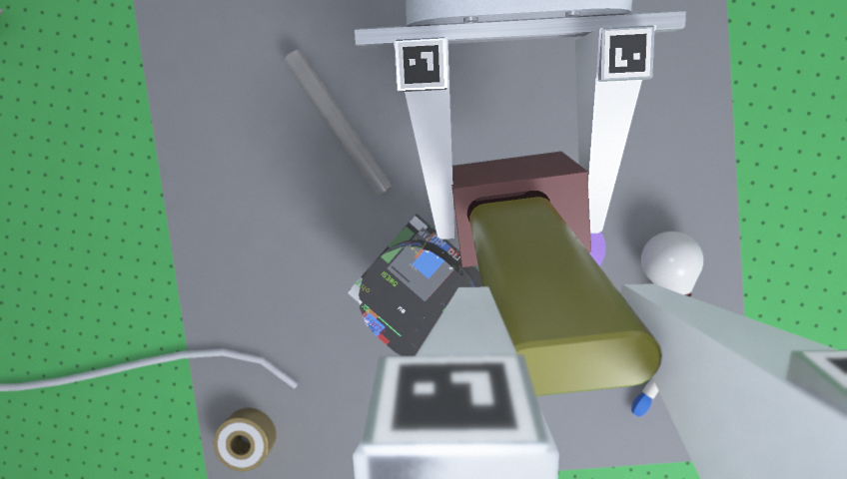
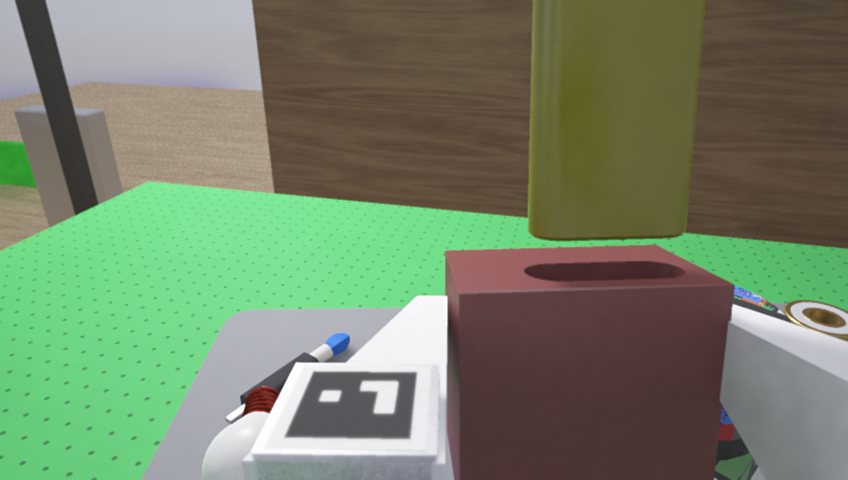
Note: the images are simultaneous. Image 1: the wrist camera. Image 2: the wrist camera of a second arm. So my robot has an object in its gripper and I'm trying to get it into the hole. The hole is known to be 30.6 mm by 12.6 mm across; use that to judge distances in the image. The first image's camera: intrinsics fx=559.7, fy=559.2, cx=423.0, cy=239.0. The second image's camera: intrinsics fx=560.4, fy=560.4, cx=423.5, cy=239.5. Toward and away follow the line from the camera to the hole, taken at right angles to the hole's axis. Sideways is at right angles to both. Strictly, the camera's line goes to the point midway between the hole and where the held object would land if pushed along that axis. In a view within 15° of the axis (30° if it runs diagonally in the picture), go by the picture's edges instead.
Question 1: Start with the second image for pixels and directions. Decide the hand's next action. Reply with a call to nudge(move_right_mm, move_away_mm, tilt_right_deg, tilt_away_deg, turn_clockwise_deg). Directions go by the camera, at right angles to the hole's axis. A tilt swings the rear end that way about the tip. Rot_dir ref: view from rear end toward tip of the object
nudge(0.0, 0.0, 0, 0, 0)
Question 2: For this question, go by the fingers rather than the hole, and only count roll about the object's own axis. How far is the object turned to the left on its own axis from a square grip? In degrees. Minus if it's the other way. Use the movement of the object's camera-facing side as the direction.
-6
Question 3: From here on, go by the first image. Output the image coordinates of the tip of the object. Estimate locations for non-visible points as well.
(511,215)
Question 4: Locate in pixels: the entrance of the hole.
(508,210)
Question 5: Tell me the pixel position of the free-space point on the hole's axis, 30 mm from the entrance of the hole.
(520,235)
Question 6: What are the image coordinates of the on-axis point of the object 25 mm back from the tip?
(521,237)
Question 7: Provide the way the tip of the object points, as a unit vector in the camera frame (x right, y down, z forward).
[0.02, -0.31, 0.95]
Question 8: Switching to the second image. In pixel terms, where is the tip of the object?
(605,234)
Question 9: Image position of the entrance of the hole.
(603,270)
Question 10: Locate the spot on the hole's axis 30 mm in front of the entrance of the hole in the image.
(612,110)
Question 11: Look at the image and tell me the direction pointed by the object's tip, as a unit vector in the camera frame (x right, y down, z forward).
[0.02, 0.98, 0.22]
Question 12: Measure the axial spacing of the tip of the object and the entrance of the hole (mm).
7.1
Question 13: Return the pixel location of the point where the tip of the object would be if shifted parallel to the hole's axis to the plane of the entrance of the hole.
(603,270)
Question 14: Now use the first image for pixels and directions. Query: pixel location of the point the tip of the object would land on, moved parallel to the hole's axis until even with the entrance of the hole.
(508,210)
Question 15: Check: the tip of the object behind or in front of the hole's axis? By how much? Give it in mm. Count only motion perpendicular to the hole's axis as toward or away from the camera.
0.0 mm
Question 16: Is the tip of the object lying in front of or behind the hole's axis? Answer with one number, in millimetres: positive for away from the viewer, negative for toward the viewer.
0.0
